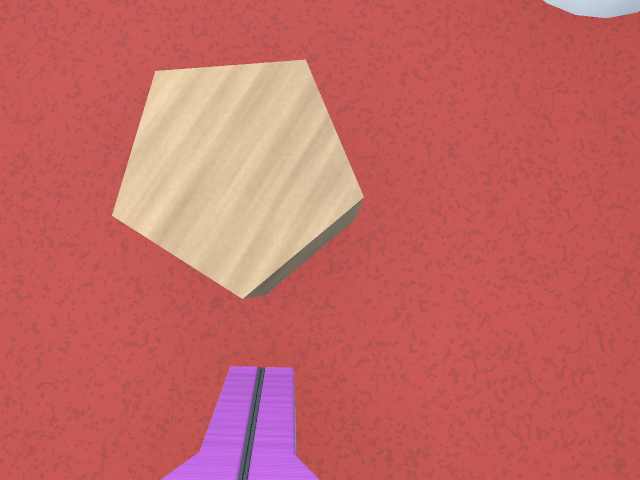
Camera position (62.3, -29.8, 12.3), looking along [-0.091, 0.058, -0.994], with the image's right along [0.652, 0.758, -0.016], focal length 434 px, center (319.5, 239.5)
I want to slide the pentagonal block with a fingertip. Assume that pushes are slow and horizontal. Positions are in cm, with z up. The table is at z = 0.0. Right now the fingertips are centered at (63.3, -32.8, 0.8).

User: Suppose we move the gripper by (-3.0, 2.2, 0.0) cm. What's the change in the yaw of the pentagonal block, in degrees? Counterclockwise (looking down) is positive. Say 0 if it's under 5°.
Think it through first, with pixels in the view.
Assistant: The push goes from (264, 391) to (256, 247).
In the view, it goes mostly up.
The center of mass is at (249, 184). Projected to the push's height, it's at (254, 191).
The push's line passes through the center of mass.
Pushing up, through the center of mass, slides it with almost no turn.
Answer: 0

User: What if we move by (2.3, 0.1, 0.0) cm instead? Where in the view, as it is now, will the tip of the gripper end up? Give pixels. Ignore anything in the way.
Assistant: (324, 461)
